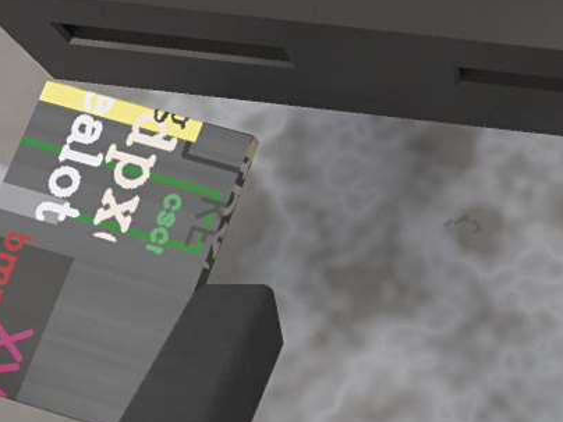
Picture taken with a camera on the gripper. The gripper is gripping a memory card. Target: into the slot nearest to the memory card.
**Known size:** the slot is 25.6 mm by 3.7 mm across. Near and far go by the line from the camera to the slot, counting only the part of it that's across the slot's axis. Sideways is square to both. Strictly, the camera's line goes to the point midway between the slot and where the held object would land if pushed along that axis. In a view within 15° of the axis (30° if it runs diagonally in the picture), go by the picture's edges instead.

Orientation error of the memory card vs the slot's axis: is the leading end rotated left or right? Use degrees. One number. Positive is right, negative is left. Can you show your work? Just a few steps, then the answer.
Leading end at [153, 109]
30 mm back along its center line: [41, 385]
If it were straight, that would be at [57, 390]
The difference has a component of 17.7 px left
At about 11.32 px/mm, that's 17.7 / 11.32 = 1.6 mm
Its back end leans asin(1.6 / 30) = 3° that way, so its leading end points right
=> +3
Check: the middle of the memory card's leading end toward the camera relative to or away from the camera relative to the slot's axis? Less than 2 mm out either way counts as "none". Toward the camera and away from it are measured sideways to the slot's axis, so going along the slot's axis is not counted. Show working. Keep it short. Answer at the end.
Leading end at [153, 109], slot at [174, 45]
Gap along the axis ≈ 8.2 mm
Pushed straight in, it lands at [176, 44]
Its miss has a component of 1.6 px toward the camera
Scale that way ≈ 3.72 px/mm
Offset = 1.6 / 3.72 = 0.4 mm
=> none
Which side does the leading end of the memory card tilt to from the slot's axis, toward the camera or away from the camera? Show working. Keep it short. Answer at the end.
If it were straight, the memory card would be seen about 69° from end-on
It's seen about 82° from end-on
Its back end leans 82 - 69 = 13° away from the camera, so its leading end points toward the camera
=> Toward
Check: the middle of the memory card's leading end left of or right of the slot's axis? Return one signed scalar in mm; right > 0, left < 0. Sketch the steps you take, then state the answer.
Leading end at [153, 109], slot at [174, 45]
Gap along the axis ≈ 8.2 mm
Pushed straight in, it lands at [176, 44]
Its miss has a component of 1.7 px right
Scale that way ≈ 9.74 px/mm
Offset = 1.7 / 9.74 = 0.2 mm
=> +0.2
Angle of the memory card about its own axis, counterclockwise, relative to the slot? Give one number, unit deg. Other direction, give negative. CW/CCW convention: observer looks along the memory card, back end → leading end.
+1
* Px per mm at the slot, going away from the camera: 3.7
